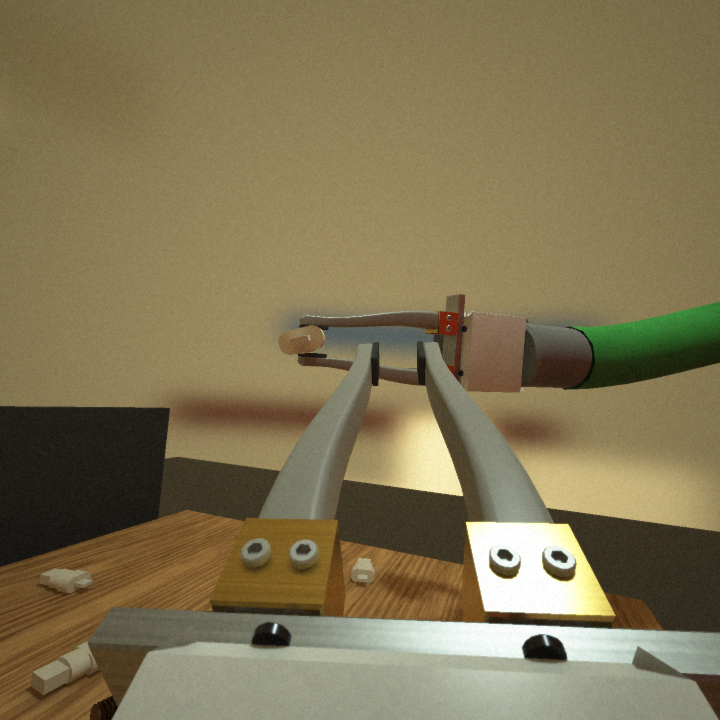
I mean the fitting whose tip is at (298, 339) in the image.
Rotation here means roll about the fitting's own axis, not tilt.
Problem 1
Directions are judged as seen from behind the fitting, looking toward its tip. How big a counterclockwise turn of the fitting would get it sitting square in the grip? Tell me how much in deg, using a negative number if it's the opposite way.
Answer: 17
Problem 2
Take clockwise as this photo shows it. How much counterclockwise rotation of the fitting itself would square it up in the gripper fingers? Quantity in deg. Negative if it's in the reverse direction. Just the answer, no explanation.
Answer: -17
